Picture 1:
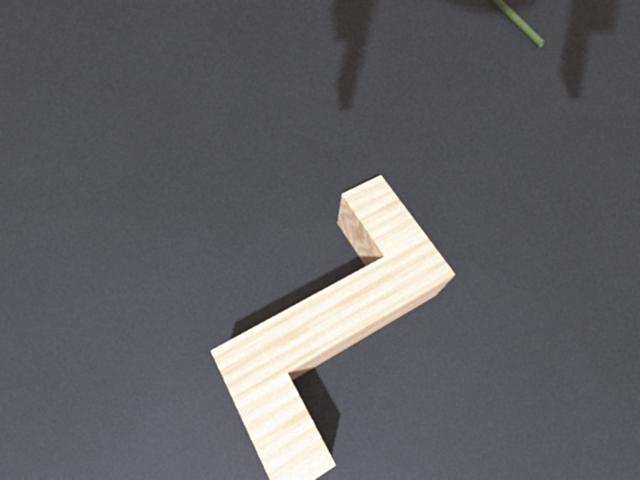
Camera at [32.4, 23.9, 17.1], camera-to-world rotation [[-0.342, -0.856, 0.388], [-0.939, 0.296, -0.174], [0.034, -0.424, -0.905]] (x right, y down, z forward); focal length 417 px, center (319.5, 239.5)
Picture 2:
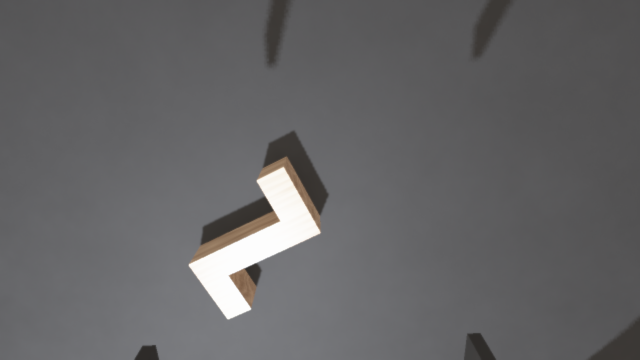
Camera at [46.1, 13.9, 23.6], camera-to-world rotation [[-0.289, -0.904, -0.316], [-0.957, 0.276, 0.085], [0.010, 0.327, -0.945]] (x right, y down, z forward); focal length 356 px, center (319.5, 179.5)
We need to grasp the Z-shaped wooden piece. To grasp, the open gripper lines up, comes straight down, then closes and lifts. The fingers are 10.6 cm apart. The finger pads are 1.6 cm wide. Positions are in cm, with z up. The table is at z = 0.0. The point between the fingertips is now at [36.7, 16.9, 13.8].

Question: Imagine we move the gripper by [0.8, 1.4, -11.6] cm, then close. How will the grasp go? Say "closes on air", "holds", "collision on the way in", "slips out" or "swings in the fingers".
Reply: holds
